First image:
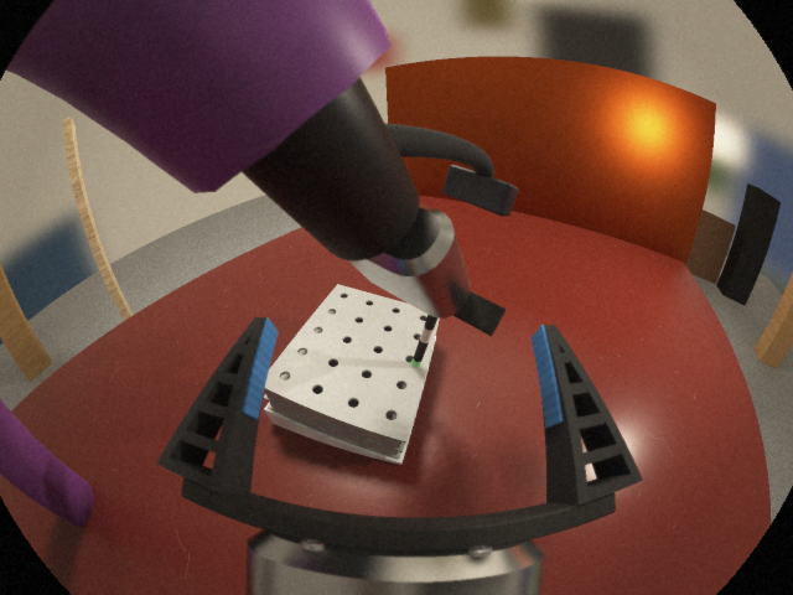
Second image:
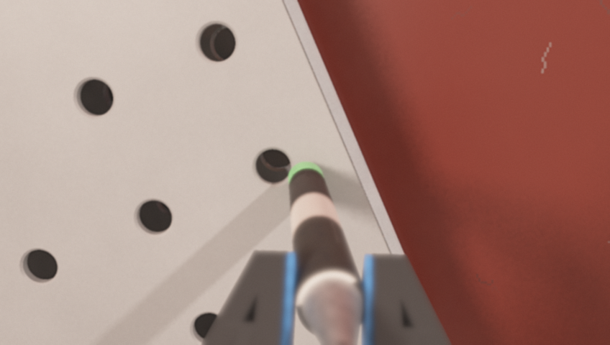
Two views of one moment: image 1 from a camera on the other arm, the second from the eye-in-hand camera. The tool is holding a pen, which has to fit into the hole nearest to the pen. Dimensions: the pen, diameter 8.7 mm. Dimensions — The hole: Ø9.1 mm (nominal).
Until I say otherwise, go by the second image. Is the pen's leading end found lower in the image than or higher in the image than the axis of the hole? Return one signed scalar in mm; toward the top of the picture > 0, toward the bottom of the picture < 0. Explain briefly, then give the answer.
Leading end at (305, 177), hole at (272, 167)
Gap along the axis ≈ 0.3 mm
Pushed straight in, it lands at (305, 177)
Its miss has a component of 10.2 px toward the bottom of the picture
Scale that way ≈ 3.93 px/mm
Offset = 10.2 / 3.93 = 2.6 mm
Answer: -2.6
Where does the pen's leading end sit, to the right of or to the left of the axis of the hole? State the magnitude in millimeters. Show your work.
Leading end at (305, 177), hole at (272, 167)
Gap along the axis ≈ 0.3 mm
Pushed straight in, it lands at (305, 177)
Its miss has a component of 32.7 px to the right
Scale that way ≈ 4.01 px/mm
Offset = 32.7 / 4.01 = 8.2 mm
Answer: Right, 8.2 mm
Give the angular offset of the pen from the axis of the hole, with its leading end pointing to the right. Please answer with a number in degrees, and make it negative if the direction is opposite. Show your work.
Leading end at (305, 177)
50 mm back along its center line: (317, 236)
If it were straight, that would be at (301, 237)
The difference has a component of 16.1 px to the right
At about 5.92 px/mm, that's 16.1 / 5.92 = 2.7 mm
Its back end leans asin(2.7 / 50) = 3° that way, so its leading end points to the left
Answer: -3
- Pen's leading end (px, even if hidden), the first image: (415, 364)
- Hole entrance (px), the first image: (410, 358)
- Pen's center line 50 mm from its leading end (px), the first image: (428, 328)
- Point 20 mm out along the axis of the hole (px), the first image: (413, 345)
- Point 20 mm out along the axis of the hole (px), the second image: (266, 184)
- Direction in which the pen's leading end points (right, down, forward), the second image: [-0.04, -0.19, 0.98]
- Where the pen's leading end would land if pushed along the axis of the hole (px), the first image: (415, 364)
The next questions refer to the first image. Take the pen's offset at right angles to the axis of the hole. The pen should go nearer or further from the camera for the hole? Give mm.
Further, 5.8 mm.
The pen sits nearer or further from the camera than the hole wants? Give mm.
Nearer, 5.8 mm.
